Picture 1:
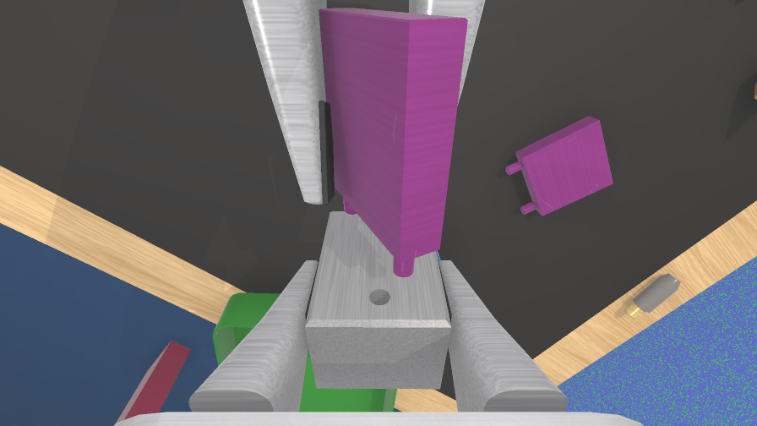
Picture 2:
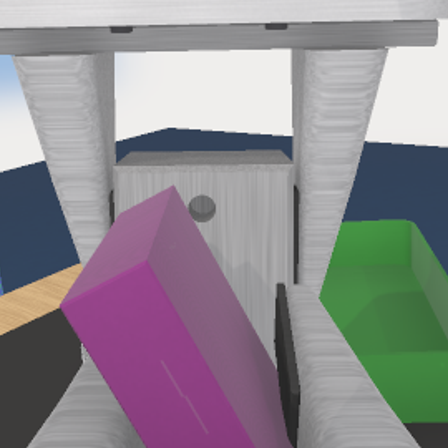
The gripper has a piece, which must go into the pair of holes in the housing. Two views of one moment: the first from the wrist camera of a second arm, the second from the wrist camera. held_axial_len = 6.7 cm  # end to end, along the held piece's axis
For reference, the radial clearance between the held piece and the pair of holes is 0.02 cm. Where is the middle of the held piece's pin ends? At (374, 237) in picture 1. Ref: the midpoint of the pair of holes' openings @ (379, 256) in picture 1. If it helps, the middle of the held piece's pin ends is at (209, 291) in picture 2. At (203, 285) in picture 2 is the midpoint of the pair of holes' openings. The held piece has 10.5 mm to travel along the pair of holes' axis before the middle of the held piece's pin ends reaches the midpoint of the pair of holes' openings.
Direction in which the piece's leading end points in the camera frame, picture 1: [0.00, 0.84, 0.54]
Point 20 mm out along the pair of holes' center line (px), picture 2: (201, 312)
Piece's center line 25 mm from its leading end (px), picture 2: (208, 333)
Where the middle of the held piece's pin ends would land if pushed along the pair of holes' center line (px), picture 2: (210, 278)
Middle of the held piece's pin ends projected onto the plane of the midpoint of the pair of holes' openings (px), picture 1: (374, 260)
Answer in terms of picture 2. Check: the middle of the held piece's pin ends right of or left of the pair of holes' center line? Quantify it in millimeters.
Right, 1.7 mm
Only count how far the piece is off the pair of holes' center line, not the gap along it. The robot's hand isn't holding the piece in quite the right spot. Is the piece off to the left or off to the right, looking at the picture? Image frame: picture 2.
It's off to the right.
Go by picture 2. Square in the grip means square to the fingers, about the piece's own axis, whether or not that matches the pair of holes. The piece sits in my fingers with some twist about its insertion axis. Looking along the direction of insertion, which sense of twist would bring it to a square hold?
Clockwise
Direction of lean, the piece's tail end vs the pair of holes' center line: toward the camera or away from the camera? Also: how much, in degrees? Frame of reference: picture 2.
Away, 1 degree
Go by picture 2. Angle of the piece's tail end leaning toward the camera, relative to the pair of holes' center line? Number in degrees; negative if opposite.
-1
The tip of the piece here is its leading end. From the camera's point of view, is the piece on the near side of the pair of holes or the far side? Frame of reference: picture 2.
The near side.
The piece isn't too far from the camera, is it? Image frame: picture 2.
No, it isn't.
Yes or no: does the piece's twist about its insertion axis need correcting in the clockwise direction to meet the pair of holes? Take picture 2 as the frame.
Yes
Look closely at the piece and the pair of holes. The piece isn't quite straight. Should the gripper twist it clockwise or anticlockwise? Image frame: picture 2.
clockwise
